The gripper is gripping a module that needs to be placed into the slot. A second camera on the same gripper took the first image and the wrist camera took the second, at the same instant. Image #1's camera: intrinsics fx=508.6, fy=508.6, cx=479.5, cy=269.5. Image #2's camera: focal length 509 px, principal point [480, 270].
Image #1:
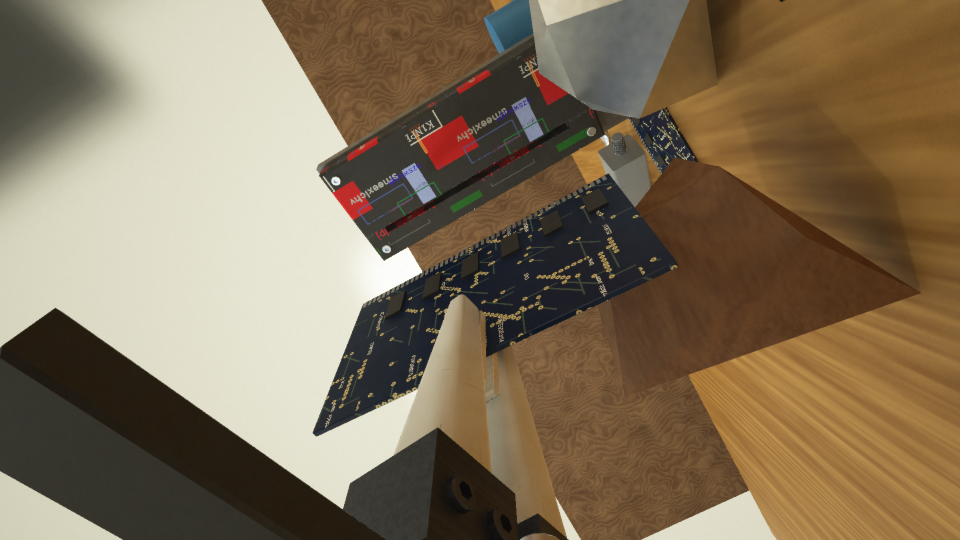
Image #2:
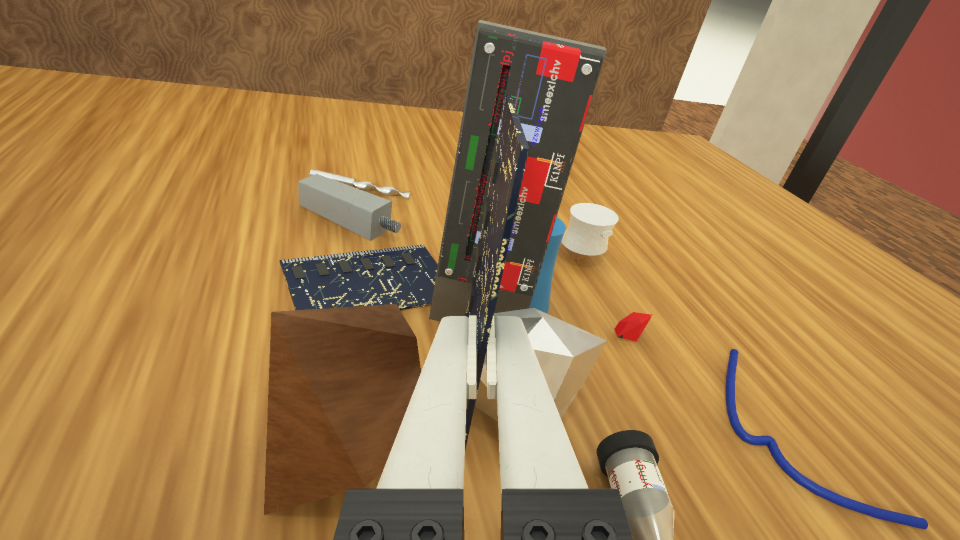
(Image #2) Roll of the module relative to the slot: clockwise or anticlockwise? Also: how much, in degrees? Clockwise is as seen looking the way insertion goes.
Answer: 1.3° anticlockwise

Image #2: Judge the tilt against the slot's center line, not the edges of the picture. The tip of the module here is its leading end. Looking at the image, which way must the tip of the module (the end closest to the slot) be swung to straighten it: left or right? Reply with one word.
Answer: right

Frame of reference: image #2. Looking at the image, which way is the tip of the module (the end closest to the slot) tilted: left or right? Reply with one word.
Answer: left

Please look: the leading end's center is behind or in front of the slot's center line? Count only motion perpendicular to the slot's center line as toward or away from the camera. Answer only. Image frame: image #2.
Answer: In front

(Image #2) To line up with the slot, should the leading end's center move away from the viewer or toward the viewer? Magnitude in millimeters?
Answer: 6.4 mm away

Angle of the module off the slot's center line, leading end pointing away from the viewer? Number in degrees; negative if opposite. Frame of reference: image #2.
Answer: 6.4

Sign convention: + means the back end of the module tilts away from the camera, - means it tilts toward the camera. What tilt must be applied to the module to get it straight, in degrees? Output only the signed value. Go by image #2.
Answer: +6.4

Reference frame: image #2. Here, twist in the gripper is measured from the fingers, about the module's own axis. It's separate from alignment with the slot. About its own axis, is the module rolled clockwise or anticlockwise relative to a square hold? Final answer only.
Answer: Clockwise
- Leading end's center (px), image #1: [479, 244]
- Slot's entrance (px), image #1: [475, 178]
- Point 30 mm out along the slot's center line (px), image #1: [484, 201]
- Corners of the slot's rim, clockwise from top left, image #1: [386, 226], [564, 122], [567, 129], [390, 231]
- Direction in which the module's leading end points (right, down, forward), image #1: [0.00, -0.46, 0.89]
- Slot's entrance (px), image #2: [484, 174]
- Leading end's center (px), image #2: [481, 240]
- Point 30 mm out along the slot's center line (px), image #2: [477, 202]
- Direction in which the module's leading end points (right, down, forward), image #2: [0.00, -0.46, 0.89]
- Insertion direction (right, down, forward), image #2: [0.10, -0.54, 0.84]
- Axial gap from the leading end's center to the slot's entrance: 71.6 mm
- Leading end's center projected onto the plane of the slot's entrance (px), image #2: [497, 163]
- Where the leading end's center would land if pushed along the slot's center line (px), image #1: [458, 177]
